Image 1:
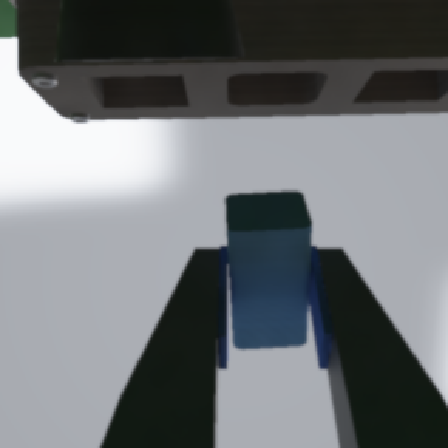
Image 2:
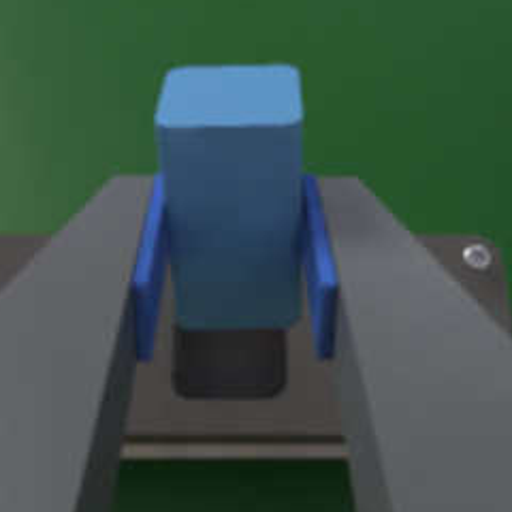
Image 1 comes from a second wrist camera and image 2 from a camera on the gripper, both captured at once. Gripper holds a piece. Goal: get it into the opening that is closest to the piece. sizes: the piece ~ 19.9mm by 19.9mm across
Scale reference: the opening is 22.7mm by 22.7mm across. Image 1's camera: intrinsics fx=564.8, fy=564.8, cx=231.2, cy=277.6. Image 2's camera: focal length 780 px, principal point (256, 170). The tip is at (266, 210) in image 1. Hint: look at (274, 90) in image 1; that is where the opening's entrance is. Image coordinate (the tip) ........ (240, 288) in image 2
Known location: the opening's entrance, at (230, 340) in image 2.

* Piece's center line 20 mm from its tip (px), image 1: (267, 278)
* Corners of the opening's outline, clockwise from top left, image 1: (226, 73), (330, 71), (314, 103), (227, 105)
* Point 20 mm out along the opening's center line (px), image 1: (276, 174)
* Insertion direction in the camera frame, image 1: [-0.03, -1.00, 0.00]
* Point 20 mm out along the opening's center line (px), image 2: (226, 314)
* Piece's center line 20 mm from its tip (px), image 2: (235, 185)
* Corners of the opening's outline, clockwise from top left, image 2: (175, 284), (286, 284), (288, 399), (169, 399)
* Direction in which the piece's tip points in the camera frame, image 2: [0.03, 0.86, 0.51]
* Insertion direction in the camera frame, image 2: [0.00, 0.42, 0.91]
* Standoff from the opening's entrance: 28.2 mm
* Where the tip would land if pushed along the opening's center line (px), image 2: (242, 328)
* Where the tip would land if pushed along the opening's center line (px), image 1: (263, 93)

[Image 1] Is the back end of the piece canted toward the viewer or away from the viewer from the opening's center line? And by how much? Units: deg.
35° away

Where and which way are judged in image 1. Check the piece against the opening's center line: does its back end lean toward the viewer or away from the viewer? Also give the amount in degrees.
35° away

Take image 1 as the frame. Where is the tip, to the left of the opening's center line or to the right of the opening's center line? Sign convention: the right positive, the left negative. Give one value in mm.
-2.7

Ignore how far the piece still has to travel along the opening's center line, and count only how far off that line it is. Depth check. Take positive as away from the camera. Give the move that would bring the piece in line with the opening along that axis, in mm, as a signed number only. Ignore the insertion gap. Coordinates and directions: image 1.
-2.1

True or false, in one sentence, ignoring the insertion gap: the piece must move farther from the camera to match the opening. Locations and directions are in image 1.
False, it must not move farther from the camera.

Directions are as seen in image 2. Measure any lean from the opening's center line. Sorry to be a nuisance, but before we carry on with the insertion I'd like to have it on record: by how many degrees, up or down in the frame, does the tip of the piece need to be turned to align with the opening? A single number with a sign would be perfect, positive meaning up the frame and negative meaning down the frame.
+34°

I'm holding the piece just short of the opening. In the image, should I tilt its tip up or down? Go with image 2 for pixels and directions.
Up
